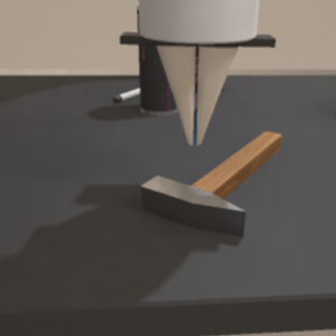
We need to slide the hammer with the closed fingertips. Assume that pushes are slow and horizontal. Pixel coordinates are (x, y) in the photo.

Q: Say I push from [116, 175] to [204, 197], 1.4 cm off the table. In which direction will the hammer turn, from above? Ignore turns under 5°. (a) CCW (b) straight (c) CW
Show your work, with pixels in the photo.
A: In the photo, it goes mostly right.
The center of mass is at [192, 199].
The push's line passes through the center of mass.
Pushing right, through the center of mass, slides it with almost no turn.
Answer: b
